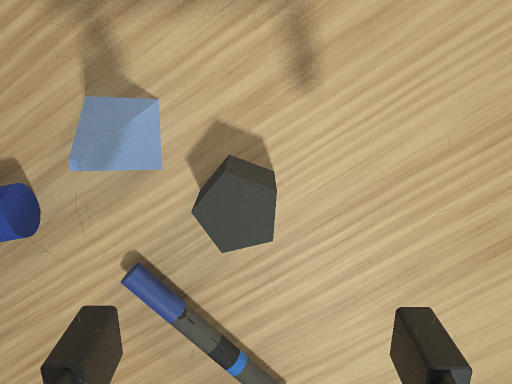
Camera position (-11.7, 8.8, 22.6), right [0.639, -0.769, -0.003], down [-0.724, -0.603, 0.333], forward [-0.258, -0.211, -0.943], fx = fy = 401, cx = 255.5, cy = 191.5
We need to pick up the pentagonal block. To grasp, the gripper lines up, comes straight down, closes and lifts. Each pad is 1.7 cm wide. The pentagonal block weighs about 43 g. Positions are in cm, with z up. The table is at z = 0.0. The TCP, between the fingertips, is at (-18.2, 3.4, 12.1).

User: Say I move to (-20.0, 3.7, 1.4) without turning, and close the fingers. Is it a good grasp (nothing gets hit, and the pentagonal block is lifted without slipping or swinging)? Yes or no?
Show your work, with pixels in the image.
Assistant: Open fingertips: (159, 226) and (308, 227)
Their height above the table: 1.4 cm
Way in: clear.
The fingers overlap it by 2.1 cm from their tips.
Width at the pads: 3.6 cm
Once gripped, the pads press on it about 20° from head-on.
Weight: about 43 g
Center of mass: (238, 202), 1.6 cm horizontally from the middle of where it's gripped
The pads can hold that.
Answer: Yes

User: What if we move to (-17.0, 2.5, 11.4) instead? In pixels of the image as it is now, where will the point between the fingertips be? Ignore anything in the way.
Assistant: (300, 311)

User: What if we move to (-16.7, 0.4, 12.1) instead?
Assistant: (357, 350)

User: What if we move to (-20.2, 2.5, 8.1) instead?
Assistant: (243, 312)
